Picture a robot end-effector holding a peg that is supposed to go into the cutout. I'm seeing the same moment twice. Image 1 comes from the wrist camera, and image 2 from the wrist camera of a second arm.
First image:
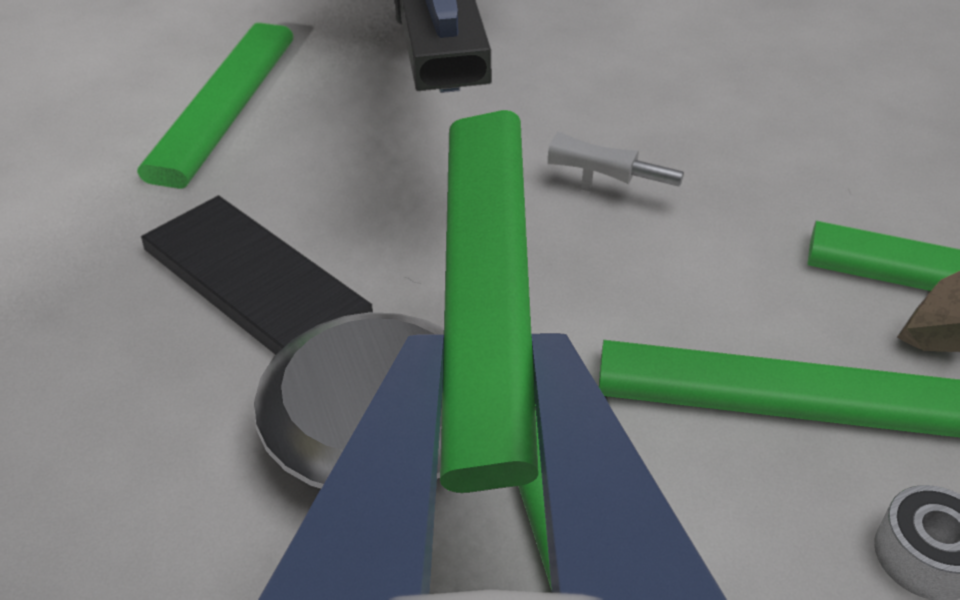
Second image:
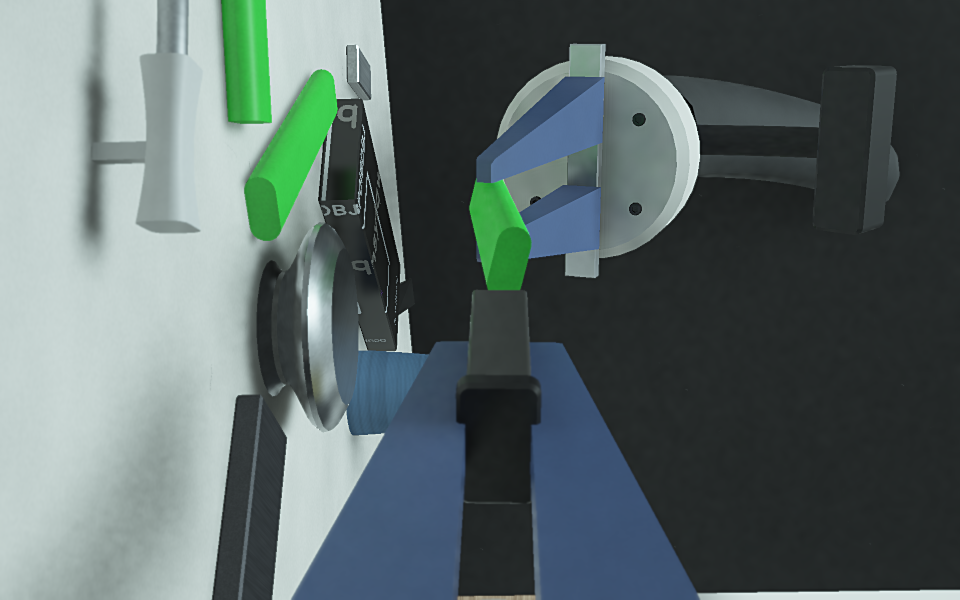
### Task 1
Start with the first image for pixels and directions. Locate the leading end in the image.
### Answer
(484, 127)

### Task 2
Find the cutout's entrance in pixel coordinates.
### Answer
(453, 70)

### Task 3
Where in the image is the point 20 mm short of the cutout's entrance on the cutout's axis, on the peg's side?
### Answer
(464, 113)

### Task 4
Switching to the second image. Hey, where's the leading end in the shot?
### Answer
(509, 263)

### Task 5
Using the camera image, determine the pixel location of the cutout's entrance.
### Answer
(499, 335)

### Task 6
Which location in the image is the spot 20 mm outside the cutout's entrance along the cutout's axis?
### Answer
(499, 295)

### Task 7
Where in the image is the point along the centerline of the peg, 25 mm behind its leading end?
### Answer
(501, 240)

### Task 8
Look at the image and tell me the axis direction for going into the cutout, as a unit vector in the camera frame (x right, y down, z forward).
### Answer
[-0.02, 0.40, -0.92]

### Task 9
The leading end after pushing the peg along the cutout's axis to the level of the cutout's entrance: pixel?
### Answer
(509, 319)

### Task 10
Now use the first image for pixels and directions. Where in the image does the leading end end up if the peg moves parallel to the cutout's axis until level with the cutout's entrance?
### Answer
(466, 62)

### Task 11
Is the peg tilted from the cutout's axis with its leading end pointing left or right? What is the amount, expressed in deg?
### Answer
9° right

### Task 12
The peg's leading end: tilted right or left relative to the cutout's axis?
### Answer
Right

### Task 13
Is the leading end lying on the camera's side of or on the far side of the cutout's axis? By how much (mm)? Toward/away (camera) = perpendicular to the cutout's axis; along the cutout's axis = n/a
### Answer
1.4 mm to the camera's side

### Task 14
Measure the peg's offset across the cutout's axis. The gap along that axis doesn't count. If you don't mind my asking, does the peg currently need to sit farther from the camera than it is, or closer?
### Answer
farther

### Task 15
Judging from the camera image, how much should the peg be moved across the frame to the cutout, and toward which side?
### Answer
3.9 mm toward the left

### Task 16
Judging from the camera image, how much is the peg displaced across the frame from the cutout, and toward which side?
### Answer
3.9 mm toward the right

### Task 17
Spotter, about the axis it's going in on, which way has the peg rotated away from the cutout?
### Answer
Counterclockwise

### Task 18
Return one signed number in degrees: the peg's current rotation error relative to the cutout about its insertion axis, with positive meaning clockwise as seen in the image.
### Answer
-14

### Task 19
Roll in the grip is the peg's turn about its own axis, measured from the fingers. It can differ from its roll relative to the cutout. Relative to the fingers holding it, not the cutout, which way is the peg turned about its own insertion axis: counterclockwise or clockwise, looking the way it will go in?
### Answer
Counterclockwise

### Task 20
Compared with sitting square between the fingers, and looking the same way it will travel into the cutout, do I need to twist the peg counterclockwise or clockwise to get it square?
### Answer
clockwise

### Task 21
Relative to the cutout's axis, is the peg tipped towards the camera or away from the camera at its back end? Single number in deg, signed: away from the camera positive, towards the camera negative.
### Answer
2

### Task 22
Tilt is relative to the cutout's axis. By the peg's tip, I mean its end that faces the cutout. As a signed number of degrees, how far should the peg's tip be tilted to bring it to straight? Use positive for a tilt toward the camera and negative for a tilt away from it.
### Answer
-2°

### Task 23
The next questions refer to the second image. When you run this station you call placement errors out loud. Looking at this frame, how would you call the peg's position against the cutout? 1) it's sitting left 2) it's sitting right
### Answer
2
